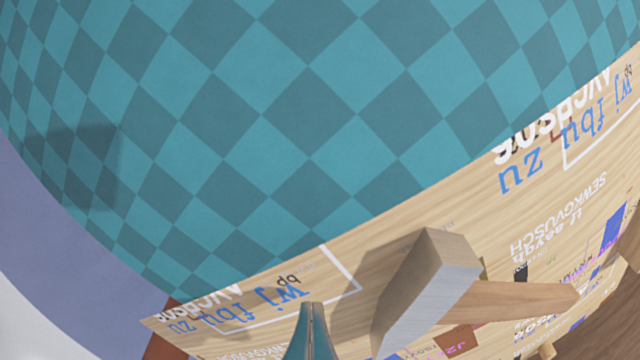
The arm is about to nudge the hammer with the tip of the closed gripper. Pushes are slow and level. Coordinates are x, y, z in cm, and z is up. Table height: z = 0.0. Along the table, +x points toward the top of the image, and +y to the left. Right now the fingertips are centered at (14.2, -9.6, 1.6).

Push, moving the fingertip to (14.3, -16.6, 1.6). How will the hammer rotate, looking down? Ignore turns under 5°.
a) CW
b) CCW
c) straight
a

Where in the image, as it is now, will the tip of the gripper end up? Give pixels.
(453, 292)

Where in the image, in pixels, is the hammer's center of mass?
(431, 301)

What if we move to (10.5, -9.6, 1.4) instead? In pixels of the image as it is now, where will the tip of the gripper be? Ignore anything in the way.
(313, 336)

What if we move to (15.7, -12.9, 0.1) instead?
(382, 258)

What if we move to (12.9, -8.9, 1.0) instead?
(299, 309)

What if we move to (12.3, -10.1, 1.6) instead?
(322, 324)

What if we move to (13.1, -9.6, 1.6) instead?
(312, 316)

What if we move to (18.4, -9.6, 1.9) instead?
(309, 240)
